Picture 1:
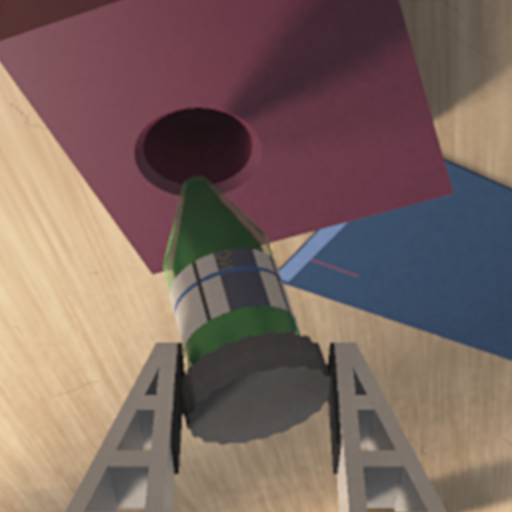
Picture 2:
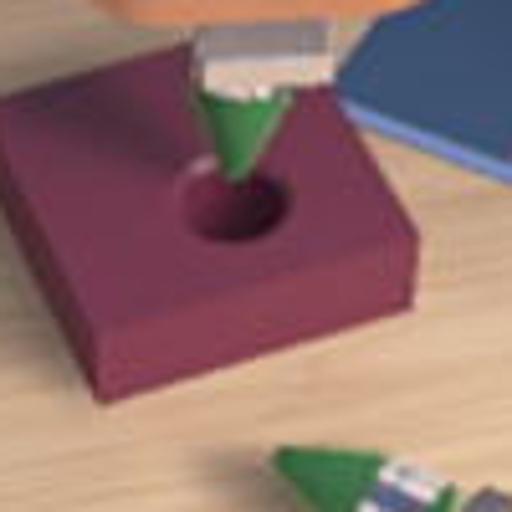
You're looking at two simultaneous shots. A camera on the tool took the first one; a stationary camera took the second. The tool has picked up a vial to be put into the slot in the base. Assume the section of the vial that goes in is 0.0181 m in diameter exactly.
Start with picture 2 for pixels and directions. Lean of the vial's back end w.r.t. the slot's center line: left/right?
right
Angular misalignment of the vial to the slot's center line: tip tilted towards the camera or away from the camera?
towards
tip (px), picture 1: [195, 184]
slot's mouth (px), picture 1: [198, 154]
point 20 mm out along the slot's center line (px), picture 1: [200, 237]
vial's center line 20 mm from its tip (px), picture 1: [222, 274]
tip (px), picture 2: [232, 172]
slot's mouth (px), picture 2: [231, 198]
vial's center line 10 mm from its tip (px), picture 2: [236, 126]
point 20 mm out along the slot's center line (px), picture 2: [233, 121]
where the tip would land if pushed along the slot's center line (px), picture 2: [231, 200]
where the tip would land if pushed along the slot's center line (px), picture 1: [195, 154]
